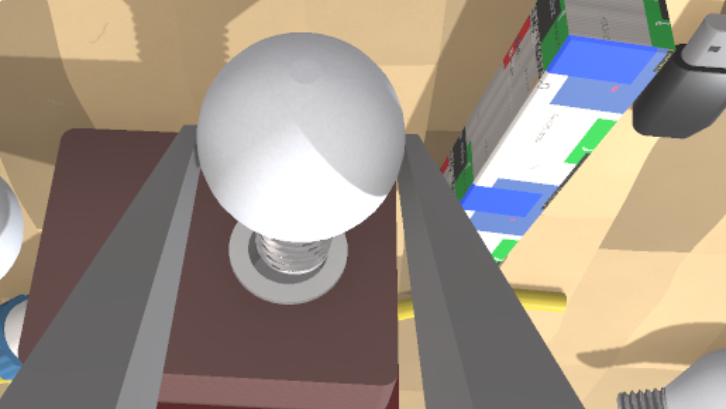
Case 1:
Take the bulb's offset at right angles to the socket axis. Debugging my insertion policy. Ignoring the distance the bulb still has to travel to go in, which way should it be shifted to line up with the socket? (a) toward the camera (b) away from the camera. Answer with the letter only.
b
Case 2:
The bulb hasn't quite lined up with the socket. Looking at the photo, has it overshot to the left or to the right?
It has overshot to the right.
